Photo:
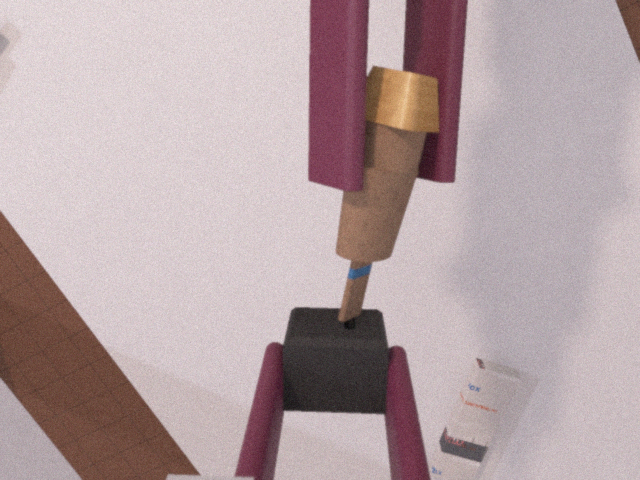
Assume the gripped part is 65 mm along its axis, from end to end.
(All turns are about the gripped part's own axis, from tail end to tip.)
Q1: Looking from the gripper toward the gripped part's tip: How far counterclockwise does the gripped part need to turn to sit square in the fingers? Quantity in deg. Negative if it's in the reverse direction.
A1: -25
